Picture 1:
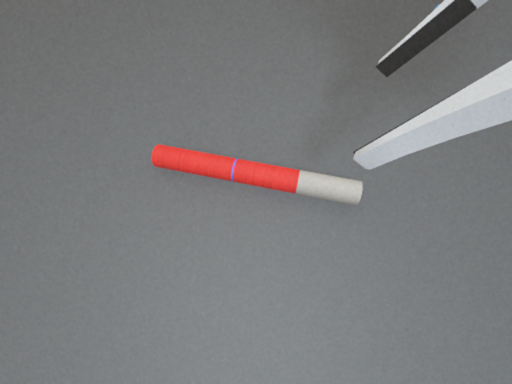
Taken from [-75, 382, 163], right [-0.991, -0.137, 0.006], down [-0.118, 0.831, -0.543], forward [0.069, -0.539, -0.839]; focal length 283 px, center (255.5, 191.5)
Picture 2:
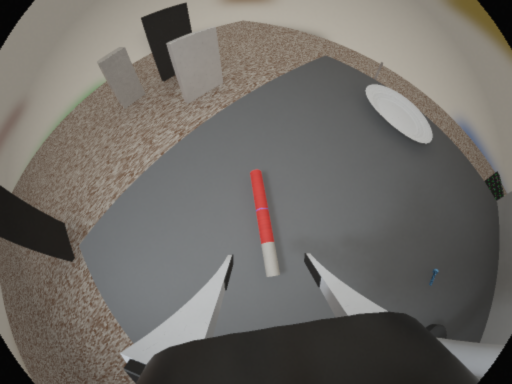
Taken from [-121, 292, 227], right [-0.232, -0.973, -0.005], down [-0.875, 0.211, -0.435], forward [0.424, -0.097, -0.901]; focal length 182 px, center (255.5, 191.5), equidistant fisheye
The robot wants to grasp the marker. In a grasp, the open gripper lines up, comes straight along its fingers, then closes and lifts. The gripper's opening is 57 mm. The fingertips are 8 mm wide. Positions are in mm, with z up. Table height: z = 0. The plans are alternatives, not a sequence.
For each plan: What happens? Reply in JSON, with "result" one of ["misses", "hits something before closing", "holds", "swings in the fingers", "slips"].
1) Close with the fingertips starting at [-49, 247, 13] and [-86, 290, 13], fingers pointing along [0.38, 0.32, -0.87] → {"result": "slips"}
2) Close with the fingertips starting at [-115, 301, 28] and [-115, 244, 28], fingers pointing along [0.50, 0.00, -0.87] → {"result": "misses"}
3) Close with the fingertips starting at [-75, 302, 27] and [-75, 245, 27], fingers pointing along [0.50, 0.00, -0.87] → {"result": "misses"}
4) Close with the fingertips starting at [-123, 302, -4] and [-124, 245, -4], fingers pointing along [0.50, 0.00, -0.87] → {"result": "hits something before closing"}
